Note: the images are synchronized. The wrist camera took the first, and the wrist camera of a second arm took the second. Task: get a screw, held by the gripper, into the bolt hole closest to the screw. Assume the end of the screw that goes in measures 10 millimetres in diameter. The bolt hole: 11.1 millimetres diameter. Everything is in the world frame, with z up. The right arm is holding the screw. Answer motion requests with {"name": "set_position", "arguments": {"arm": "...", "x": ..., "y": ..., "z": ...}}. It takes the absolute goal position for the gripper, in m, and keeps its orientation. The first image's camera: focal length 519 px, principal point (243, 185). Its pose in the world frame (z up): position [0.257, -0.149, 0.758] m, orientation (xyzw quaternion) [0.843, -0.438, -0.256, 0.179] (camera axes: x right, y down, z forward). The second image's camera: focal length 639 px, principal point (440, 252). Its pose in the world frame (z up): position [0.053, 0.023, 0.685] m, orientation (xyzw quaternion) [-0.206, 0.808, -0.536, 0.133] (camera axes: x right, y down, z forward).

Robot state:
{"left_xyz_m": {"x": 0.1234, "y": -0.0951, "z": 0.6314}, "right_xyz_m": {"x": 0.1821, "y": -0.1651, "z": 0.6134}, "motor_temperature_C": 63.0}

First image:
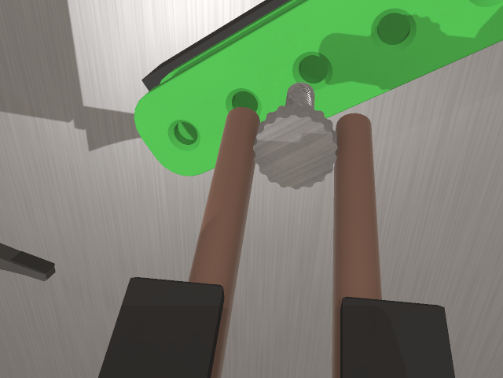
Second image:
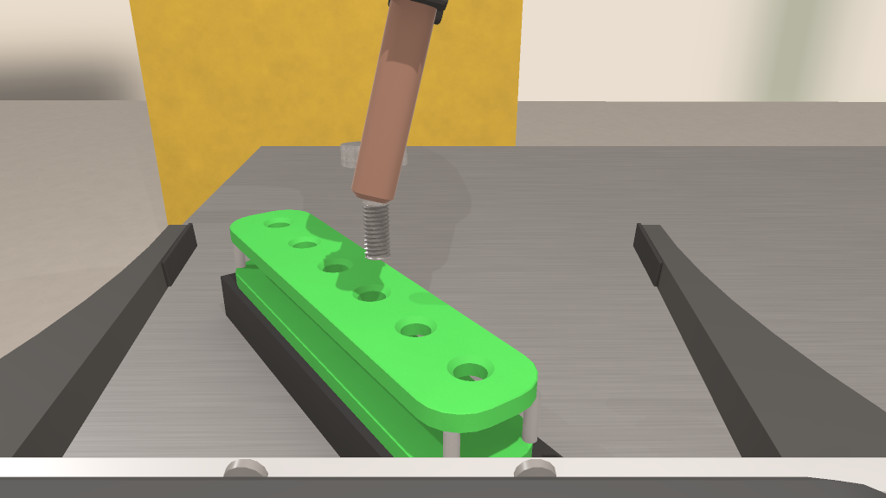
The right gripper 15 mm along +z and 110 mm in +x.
{"name": "set_position", "arguments": {"arm": "right", "x": 0.2921, "y": -0.1651, "z": 0.6284}}
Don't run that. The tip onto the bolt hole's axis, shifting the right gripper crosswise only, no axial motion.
{"name": "set_position", "arguments": {"arm": "right", "x": 0.1852, "y": -0.1646, "z": 0.6134}}
